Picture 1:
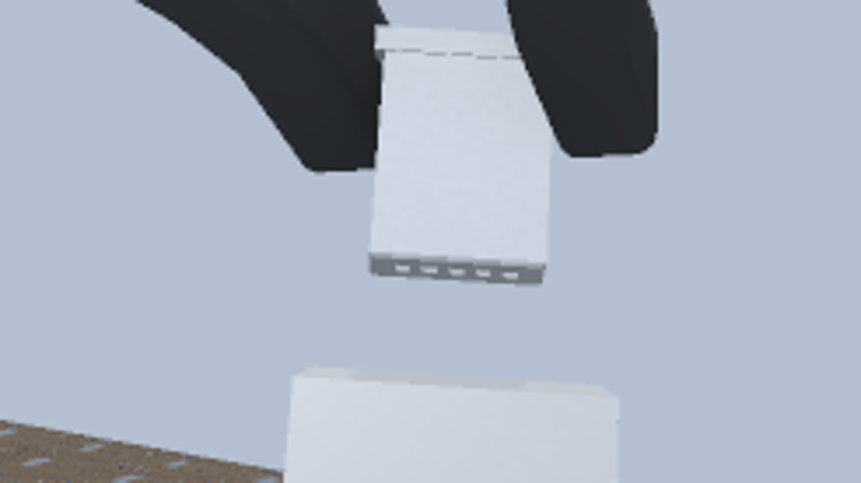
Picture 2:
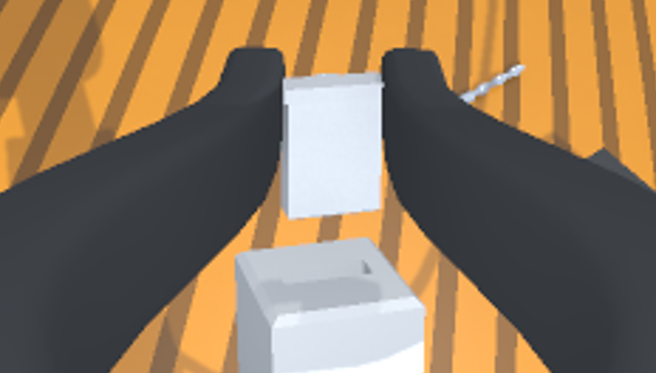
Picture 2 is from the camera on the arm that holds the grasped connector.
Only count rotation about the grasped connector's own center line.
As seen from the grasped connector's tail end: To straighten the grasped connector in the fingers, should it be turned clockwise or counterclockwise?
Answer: clockwise
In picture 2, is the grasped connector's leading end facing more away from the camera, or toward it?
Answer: away
